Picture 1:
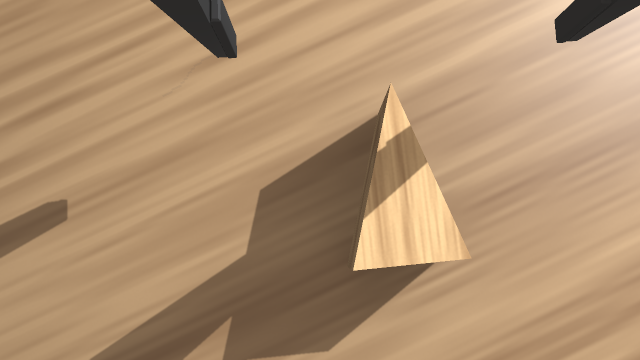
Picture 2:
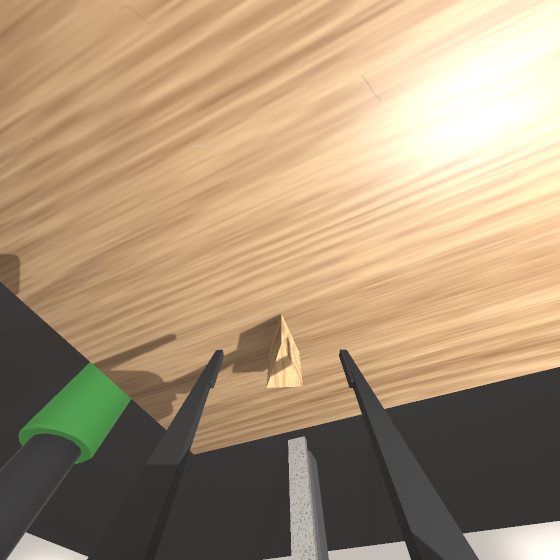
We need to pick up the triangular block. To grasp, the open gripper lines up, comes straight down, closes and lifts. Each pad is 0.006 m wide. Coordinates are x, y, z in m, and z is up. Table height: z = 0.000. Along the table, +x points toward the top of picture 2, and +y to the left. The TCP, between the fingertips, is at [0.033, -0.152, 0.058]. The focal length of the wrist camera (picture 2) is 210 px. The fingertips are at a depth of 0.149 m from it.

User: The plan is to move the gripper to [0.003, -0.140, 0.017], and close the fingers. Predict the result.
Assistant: It's held firmly, and lifts cleanly.

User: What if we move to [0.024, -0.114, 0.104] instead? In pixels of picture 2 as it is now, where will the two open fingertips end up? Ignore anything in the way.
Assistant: [132, 432] and [287, 431]

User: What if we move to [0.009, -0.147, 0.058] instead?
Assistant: [220, 376] and [328, 375]

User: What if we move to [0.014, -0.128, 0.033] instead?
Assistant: [205, 347] and [301, 347]

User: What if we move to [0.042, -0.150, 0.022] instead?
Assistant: [230, 313] and [327, 313]
